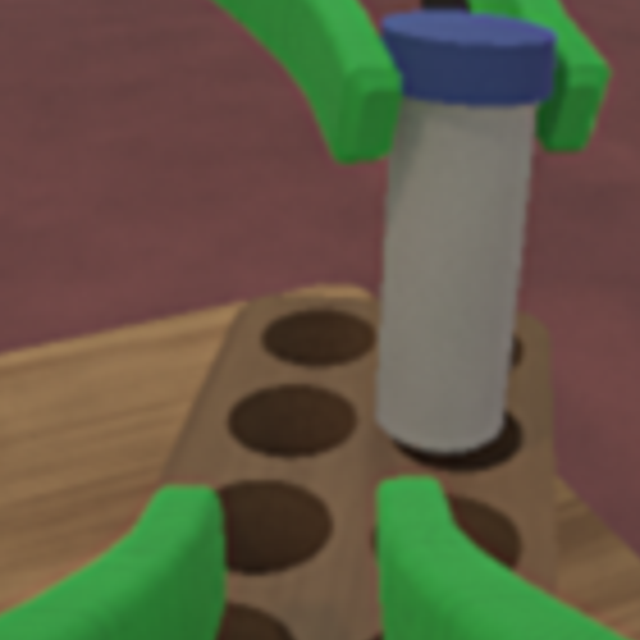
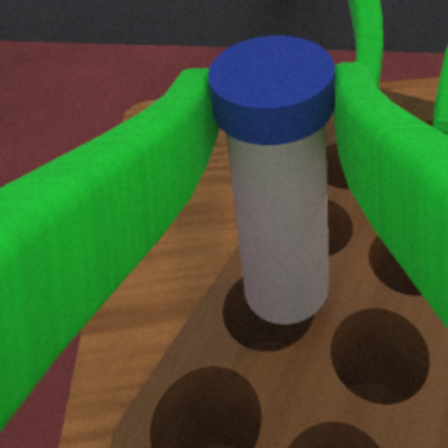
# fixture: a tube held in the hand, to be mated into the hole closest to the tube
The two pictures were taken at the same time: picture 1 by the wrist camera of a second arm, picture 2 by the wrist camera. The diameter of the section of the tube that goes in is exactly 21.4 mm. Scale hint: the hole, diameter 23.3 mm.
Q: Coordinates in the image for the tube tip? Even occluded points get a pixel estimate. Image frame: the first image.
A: (438, 420)

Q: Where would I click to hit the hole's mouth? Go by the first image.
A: (457, 432)

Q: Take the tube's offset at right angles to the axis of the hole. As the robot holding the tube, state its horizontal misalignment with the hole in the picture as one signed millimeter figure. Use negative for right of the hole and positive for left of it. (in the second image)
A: -5 mm

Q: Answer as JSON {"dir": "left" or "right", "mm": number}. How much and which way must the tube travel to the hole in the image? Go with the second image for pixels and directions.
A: {"dir": "left", "mm": 5}

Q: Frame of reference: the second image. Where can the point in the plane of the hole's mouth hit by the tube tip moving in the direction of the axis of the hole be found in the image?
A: (287, 299)

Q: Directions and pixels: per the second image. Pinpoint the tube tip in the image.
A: (287, 286)

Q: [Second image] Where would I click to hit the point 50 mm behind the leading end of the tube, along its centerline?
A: (276, 131)

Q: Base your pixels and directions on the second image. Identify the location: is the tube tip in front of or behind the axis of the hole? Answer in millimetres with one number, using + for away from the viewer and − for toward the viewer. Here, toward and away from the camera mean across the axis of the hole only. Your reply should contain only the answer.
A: +2

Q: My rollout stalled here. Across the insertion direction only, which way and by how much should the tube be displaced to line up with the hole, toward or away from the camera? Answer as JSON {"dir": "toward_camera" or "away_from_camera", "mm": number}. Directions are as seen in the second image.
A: {"dir": "toward_camera", "mm": 2}

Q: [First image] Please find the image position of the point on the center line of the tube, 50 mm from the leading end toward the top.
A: (461, 132)

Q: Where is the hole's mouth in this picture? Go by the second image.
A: (268, 307)

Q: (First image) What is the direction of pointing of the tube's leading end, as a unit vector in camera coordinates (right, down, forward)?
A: [-0.04, 0.89, 0.45]

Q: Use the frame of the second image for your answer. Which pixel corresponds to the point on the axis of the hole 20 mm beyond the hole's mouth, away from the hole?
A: (268, 248)

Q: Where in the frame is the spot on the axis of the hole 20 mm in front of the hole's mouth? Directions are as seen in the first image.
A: (464, 332)

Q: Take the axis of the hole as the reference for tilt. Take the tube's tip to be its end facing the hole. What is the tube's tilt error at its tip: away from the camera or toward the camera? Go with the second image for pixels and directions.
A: The tip is off by 3° away from the camera.

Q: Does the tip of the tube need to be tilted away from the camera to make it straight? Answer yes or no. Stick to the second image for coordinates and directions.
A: no

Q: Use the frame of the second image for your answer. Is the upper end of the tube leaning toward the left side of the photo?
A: Yes

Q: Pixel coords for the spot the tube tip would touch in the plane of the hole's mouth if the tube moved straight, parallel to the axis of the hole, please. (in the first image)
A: (437, 443)

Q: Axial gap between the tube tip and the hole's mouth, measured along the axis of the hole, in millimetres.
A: 5 mm
